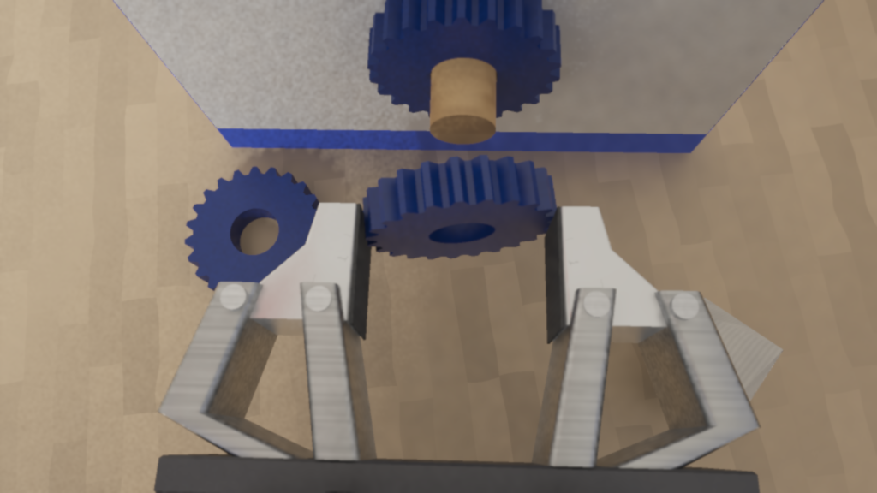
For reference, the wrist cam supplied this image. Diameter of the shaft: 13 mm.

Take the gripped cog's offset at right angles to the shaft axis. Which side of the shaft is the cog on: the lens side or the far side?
the far side

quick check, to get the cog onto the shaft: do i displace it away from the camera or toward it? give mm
toward the camera, 8.5 mm

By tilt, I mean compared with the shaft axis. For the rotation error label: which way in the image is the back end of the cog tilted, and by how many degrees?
Right, 7°

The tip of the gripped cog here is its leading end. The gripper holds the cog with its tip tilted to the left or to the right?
The tip is tilted to the left.

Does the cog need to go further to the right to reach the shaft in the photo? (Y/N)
Y

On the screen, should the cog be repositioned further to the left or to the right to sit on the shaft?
It should be repositioned further to the right.
